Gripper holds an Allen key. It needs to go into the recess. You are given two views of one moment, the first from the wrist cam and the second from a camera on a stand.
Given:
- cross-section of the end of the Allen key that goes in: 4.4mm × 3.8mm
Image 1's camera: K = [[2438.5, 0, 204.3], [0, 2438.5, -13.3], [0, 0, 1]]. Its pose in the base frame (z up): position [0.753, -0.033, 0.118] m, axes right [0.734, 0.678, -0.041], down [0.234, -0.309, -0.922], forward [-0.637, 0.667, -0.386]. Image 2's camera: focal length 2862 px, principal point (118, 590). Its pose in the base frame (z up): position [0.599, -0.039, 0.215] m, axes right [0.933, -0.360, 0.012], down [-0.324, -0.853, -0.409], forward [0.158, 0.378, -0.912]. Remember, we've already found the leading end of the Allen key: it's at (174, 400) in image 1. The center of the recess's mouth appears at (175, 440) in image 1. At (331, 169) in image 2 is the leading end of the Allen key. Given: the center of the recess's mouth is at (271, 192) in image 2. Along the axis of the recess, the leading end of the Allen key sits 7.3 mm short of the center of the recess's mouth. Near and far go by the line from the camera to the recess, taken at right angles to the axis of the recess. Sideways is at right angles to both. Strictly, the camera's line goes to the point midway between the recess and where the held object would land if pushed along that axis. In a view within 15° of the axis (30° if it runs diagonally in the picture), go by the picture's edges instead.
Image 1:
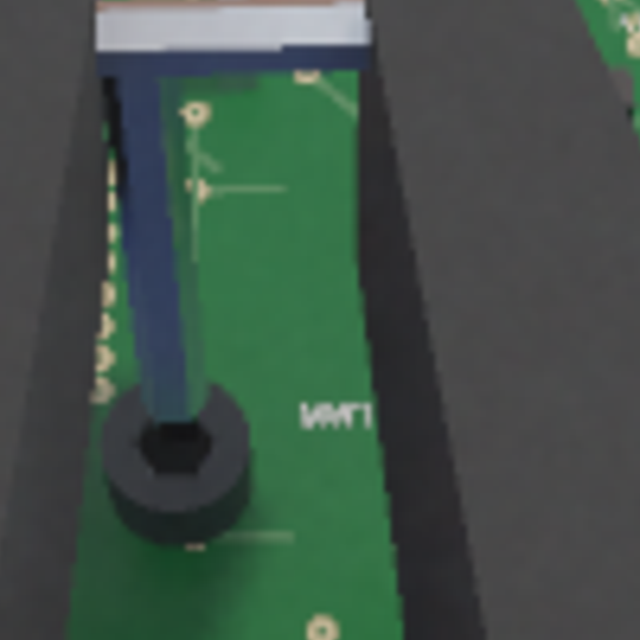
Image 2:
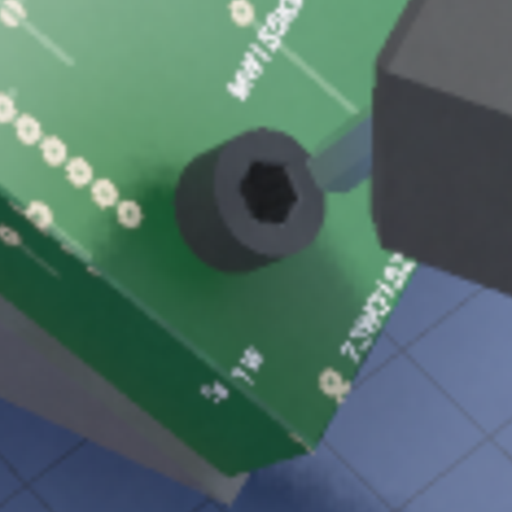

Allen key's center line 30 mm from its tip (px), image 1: (143, 100)
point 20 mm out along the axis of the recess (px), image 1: (155, 298)
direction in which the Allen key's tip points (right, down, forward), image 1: [0.05, 0.68, 0.73]
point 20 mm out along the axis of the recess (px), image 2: (418, 122)
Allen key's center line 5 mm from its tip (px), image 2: (361, 146)
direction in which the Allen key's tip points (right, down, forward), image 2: [-0.38, 0.20, 0.91]
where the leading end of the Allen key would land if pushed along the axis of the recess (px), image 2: (279, 193)
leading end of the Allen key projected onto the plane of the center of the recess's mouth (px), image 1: (181, 449)

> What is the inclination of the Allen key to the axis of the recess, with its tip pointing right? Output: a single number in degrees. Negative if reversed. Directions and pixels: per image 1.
-1

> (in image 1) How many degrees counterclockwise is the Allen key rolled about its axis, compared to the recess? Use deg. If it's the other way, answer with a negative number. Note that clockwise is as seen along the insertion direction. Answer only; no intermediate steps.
0

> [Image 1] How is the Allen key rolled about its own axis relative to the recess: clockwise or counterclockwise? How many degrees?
0°

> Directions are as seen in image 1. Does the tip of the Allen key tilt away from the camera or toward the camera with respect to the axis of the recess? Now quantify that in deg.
toward, 7°

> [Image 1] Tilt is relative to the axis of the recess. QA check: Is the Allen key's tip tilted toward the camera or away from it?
The tip is tilted 7° toward the camera.

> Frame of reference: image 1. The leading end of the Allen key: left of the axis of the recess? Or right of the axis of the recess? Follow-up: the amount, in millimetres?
right, 0.3 mm

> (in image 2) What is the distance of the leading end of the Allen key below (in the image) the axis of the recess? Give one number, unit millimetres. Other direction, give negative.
0.4
